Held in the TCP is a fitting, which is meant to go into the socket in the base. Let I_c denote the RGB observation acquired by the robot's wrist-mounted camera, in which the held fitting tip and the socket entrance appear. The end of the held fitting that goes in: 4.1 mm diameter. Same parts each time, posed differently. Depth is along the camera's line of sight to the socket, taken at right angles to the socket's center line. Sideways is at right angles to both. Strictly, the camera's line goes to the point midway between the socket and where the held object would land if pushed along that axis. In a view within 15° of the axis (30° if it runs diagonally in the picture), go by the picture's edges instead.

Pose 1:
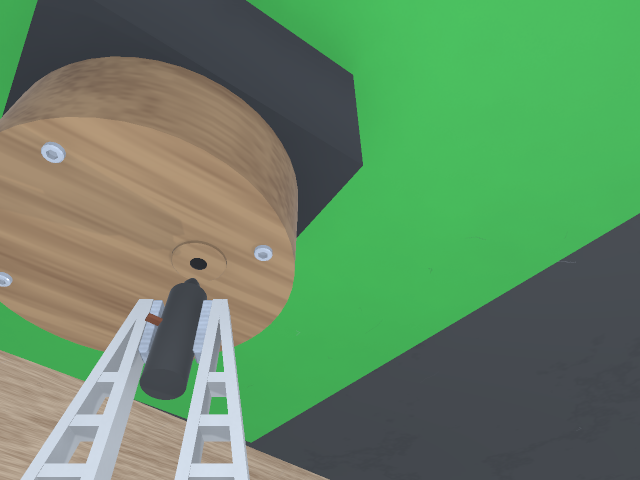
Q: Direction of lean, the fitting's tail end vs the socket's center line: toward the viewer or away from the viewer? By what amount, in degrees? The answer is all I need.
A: 10° toward
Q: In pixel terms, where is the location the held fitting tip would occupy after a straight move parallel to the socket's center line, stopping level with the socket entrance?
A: (198, 260)

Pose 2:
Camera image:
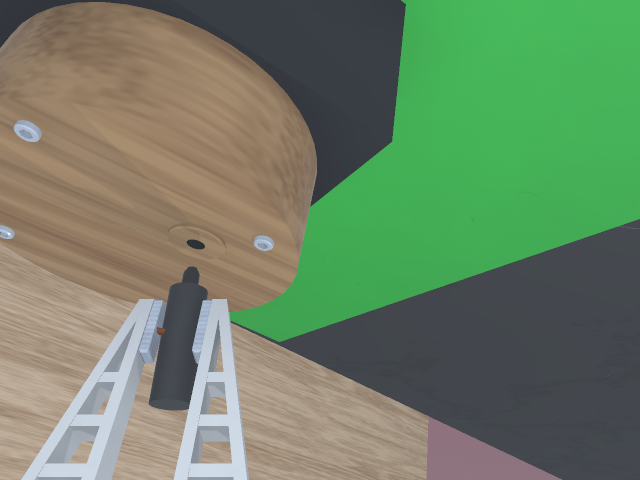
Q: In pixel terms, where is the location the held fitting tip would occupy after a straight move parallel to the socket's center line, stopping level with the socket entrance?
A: (198, 251)

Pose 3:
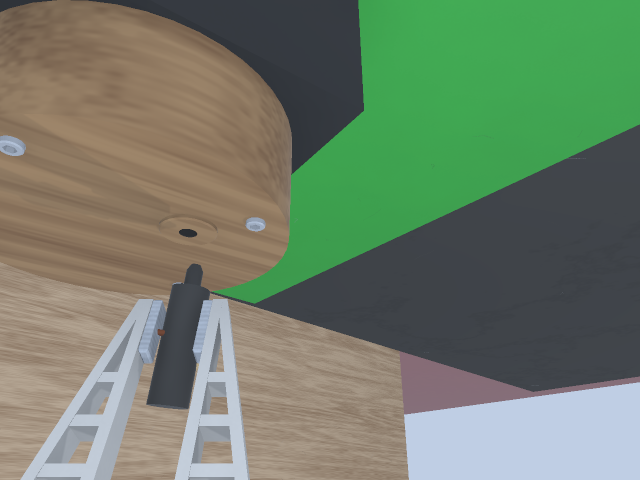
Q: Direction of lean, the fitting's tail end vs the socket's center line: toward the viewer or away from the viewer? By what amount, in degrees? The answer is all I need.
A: 5° away
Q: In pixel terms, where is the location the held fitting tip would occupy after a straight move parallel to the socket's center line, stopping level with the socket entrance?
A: (200, 232)

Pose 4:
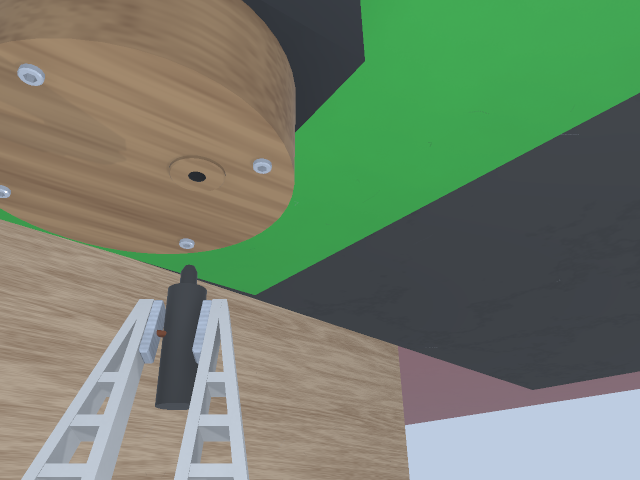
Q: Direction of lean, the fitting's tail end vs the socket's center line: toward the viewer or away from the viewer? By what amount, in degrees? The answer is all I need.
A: 1° away
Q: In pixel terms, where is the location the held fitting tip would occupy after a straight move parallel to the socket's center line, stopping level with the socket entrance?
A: (200, 184)

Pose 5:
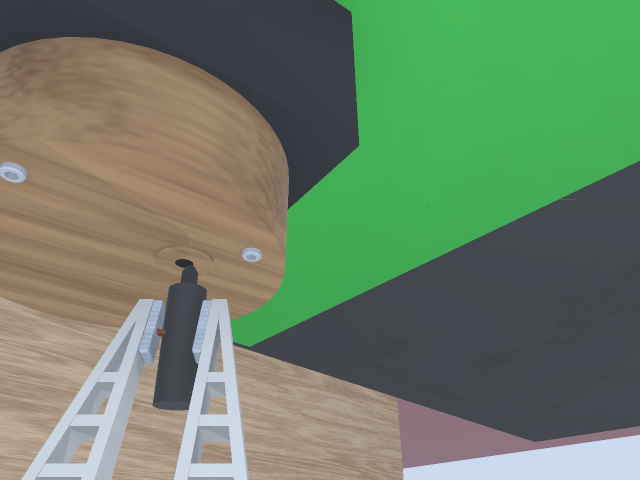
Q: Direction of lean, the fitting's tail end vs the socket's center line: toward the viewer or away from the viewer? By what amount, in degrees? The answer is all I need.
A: 2° away
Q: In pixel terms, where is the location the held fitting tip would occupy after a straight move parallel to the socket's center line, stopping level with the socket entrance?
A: (192, 257)

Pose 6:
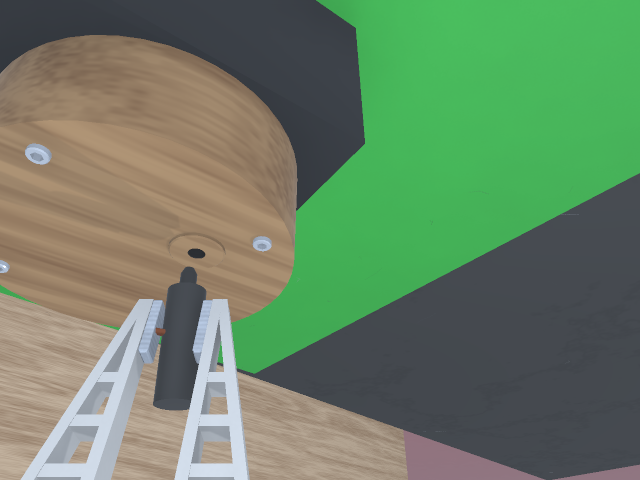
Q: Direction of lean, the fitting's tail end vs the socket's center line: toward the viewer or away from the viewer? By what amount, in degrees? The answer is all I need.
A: 3° away
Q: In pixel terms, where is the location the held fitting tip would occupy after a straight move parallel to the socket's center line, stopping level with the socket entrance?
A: (194, 245)

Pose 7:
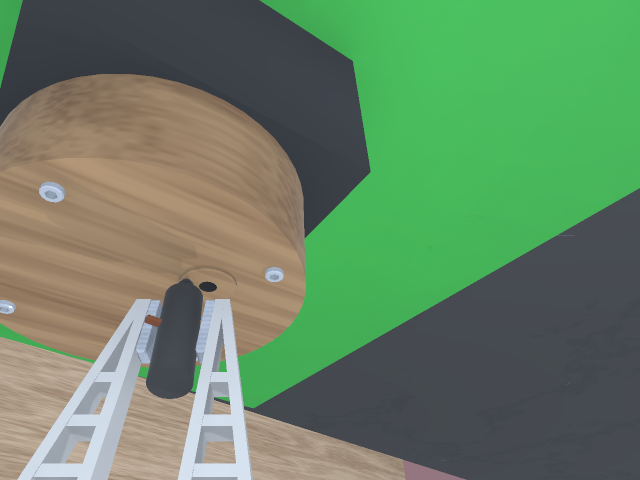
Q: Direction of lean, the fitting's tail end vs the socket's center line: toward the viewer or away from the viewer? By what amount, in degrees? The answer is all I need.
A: 17° toward
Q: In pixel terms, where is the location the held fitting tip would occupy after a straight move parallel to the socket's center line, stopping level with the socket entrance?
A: (187, 278)

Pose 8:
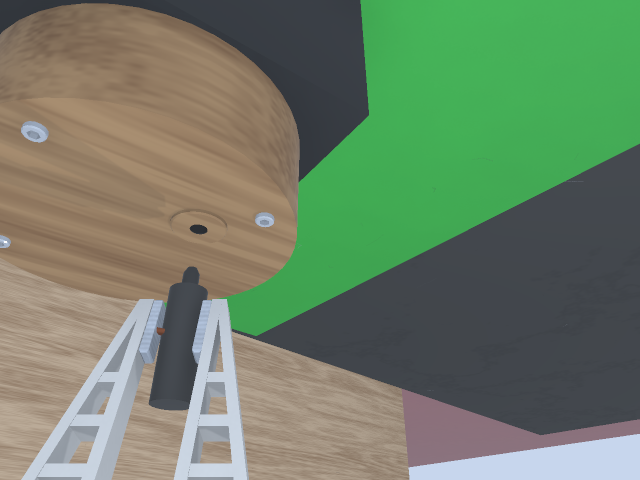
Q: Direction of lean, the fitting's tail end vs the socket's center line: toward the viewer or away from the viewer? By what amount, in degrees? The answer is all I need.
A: 0°
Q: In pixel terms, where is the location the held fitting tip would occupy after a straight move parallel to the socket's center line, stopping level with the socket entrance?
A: (198, 229)
